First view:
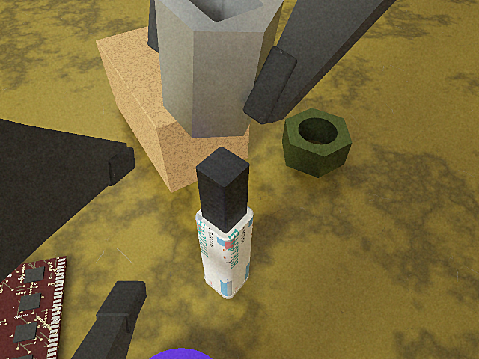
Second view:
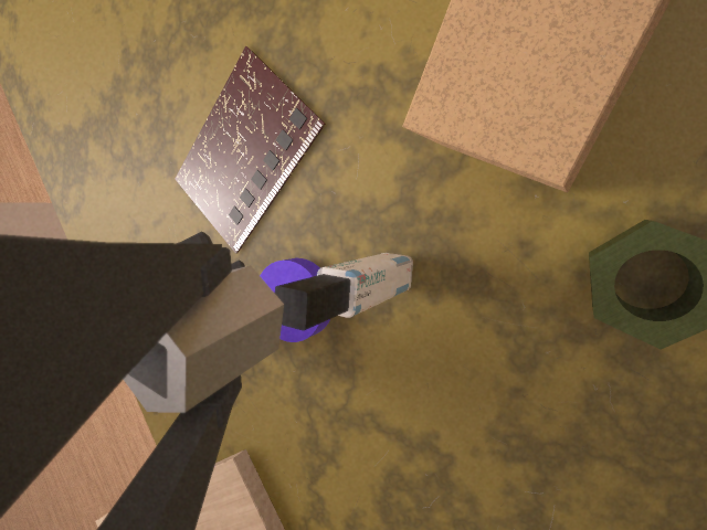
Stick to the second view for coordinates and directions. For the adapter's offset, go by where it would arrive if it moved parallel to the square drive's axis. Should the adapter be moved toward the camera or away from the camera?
away from the camera
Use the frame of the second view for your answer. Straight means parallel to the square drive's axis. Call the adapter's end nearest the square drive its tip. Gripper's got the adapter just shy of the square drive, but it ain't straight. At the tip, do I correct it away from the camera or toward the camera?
Away
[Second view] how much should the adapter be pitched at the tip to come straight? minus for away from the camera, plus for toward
-3°
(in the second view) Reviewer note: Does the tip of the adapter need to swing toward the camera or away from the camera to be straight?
The tip needs to swing 3° away from the camera.
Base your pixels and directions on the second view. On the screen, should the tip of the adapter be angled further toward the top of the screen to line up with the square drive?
No
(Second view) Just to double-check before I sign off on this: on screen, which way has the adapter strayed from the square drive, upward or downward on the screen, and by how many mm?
Upward, 3 mm
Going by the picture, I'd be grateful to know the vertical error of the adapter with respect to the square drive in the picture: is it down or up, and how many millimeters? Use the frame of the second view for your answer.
Up, 3 mm
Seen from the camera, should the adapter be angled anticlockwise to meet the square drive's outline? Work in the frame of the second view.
Yes
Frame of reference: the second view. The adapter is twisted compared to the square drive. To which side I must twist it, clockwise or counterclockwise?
Counterclockwise
